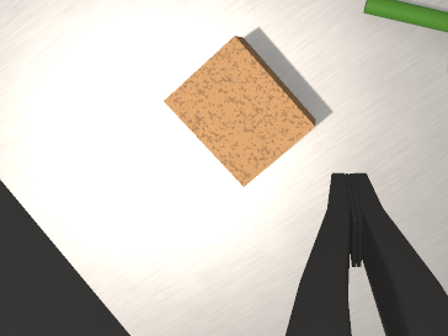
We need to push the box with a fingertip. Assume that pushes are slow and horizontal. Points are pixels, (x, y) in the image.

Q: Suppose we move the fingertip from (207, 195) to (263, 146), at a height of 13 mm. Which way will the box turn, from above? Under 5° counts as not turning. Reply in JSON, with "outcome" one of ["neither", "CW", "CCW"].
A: {"outcome": "CCW"}
